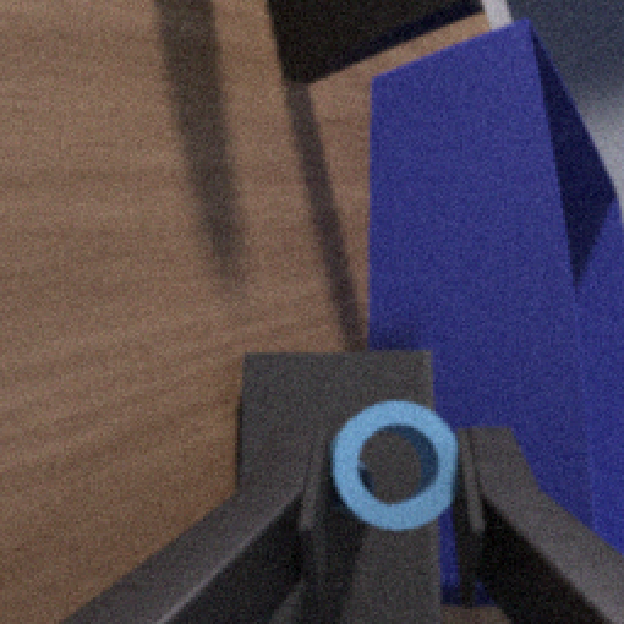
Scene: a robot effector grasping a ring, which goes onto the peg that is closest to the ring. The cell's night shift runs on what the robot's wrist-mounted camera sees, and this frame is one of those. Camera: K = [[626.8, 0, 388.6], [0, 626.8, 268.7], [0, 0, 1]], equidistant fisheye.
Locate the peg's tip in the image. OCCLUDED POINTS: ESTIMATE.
(342, 483)

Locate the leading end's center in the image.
(384, 468)

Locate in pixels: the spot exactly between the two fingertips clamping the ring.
(391, 468)

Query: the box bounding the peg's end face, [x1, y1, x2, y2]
[319, 460, 366, 506]

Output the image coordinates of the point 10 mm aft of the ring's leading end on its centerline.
(395, 465)

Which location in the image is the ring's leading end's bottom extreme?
(384, 526)

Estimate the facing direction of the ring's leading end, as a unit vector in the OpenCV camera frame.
[-0.19, 0.35, 0.92]

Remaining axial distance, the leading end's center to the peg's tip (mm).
Can't tell exactly when looking along the axis: roughly 0 to 10 mm. A side view would help.

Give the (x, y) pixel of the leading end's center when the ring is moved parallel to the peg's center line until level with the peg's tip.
(384, 471)

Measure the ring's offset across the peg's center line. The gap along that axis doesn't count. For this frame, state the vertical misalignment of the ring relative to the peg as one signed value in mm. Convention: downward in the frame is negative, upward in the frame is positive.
+2.4 mm

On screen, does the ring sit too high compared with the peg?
Yes

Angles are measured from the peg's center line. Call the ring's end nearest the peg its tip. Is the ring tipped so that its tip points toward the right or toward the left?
Its tip points toward the left.

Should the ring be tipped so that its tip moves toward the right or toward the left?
Its tip should move toward the right.
